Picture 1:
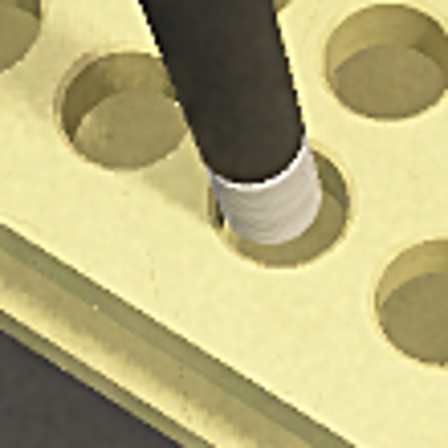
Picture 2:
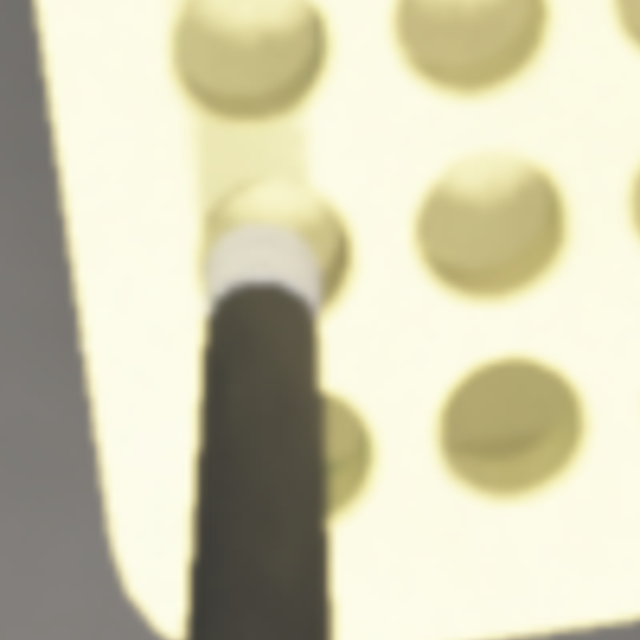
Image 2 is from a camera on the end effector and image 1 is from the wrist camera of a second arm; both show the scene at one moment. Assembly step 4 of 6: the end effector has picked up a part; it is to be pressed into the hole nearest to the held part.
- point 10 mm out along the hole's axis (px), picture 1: (276, 141)
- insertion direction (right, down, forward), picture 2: [-0.08, -0.28, 0.96]
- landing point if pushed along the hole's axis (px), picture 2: (258, 263)
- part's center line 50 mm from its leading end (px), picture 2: (259, 561)

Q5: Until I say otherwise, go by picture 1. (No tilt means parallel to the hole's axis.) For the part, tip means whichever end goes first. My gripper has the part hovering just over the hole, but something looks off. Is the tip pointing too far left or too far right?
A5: Too far right.

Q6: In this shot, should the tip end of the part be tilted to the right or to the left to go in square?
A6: It should be tilted to the left.
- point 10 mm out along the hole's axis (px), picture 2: (292, 306)
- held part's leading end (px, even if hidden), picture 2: (261, 272)
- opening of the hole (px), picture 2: (276, 259)
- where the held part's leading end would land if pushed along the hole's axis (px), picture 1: (273, 213)

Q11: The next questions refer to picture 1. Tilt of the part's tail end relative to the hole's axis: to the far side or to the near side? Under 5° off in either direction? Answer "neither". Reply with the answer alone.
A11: neither

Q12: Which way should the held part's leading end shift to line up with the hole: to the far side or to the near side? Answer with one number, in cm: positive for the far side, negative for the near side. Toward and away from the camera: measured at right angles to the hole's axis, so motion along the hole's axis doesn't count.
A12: +0.11
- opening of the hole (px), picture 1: (282, 200)
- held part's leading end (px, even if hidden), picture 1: (272, 201)
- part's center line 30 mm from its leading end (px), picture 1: (215, 27)

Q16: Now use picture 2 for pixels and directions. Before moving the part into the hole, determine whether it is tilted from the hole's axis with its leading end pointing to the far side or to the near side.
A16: far side

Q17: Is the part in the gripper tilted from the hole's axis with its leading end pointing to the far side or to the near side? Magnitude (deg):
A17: far side, 2°
